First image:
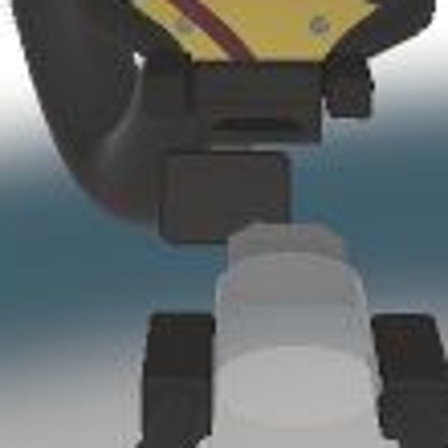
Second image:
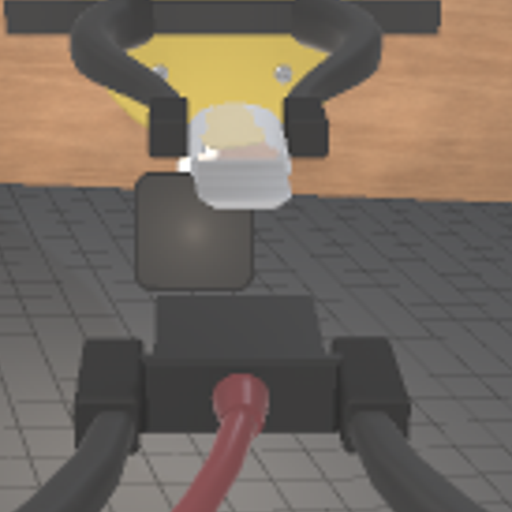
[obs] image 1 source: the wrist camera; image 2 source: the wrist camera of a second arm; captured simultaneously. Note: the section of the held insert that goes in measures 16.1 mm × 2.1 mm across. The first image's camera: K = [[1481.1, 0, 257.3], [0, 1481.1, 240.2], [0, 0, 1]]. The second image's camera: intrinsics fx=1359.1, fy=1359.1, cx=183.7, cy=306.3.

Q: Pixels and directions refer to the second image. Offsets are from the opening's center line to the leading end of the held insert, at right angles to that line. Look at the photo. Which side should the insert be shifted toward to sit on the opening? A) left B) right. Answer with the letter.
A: A
